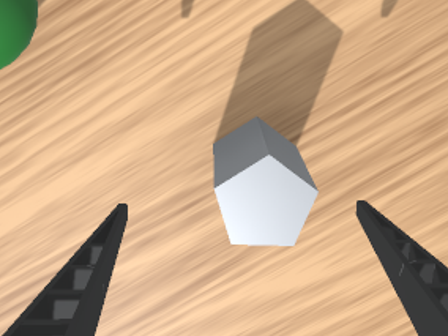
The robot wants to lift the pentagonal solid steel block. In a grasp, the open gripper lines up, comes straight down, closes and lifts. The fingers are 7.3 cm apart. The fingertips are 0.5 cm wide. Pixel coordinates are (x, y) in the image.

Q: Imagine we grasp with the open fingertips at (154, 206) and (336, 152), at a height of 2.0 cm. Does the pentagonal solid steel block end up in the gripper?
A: Yes
